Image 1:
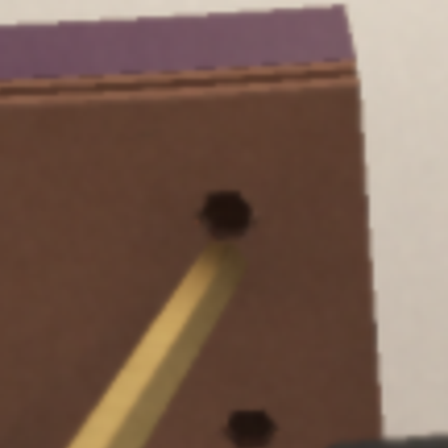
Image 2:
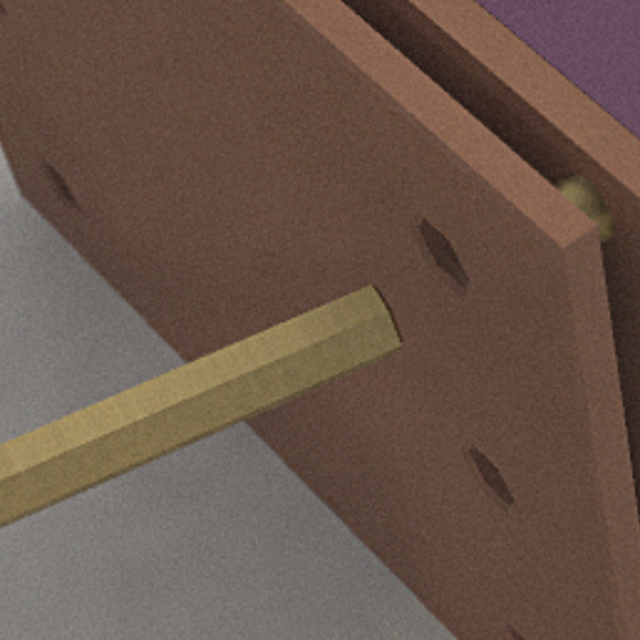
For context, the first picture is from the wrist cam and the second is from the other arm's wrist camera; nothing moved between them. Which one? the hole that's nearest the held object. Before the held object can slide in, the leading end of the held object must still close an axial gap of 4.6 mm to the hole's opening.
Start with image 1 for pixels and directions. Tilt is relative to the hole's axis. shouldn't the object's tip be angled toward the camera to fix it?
no
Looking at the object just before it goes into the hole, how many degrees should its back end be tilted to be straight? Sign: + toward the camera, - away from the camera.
+2°
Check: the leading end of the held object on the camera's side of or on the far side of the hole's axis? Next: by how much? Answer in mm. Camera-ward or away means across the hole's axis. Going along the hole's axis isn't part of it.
3.0 mm to the far side
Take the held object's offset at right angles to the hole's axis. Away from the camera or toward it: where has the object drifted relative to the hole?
Away from it
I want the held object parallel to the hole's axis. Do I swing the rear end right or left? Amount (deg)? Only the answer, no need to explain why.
12° right
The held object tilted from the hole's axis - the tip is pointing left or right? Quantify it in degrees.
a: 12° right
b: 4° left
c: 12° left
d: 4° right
a
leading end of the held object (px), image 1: [224, 262]
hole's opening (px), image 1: [226, 218]
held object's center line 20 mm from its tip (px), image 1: [167, 352]
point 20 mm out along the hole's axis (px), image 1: [218, 301]
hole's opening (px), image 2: [439, 255]
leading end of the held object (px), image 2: [389, 316]
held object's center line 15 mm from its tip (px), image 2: [181, 407]
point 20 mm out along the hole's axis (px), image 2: [192, 420]
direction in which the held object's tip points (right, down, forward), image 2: [0.85, -0.40, 0.33]
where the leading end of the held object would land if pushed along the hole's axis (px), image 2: [442, 281]
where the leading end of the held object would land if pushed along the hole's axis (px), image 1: [226, 244]
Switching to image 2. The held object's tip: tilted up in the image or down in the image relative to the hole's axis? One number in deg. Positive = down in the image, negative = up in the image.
10
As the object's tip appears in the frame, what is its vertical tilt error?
Tip tilted down
